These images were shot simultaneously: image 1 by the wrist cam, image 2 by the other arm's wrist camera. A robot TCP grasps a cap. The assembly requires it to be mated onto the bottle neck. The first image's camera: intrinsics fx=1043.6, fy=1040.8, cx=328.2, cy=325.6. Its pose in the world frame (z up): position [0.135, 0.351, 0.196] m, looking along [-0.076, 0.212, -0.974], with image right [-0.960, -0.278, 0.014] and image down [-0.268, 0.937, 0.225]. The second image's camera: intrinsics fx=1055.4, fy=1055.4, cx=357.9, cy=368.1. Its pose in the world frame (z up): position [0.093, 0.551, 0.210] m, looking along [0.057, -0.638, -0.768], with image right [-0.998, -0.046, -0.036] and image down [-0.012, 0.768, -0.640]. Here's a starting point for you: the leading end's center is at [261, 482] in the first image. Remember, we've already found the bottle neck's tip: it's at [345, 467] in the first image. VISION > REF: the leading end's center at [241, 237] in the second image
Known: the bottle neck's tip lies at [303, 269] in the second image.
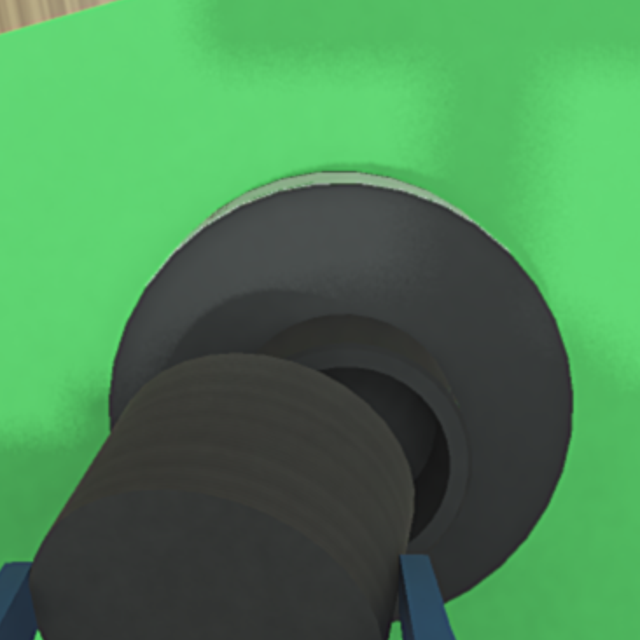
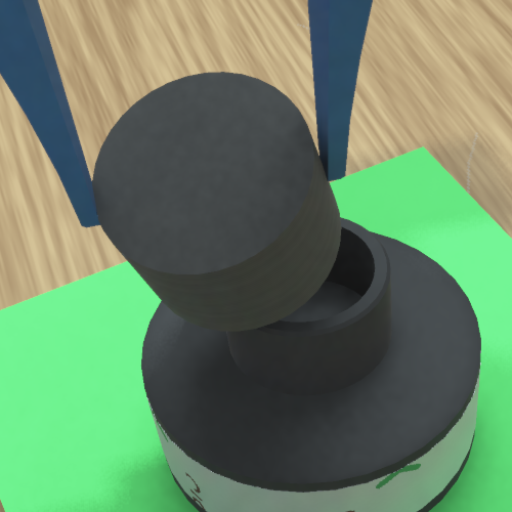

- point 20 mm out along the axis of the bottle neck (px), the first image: [350, 526]
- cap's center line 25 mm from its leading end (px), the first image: [205, 626]
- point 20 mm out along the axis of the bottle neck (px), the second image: [295, 193]
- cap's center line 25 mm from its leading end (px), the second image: [203, 172]
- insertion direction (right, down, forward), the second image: [0.04, 0.64, 0.77]
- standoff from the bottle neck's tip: 10 mm
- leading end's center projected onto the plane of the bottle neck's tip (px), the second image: [247, 273]
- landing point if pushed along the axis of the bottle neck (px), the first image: [265, 455]

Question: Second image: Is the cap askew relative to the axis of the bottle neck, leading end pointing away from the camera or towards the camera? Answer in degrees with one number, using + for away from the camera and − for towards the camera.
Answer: 19

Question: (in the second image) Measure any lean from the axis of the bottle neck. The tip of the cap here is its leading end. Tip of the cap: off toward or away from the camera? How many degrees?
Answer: Away, 19°

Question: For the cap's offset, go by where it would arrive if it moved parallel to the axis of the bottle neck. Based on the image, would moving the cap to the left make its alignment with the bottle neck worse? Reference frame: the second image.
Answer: Yes

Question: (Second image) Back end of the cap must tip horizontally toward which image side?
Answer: Right

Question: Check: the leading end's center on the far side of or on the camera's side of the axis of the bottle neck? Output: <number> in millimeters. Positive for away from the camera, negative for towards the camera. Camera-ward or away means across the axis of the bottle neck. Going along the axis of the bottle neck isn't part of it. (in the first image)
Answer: -1
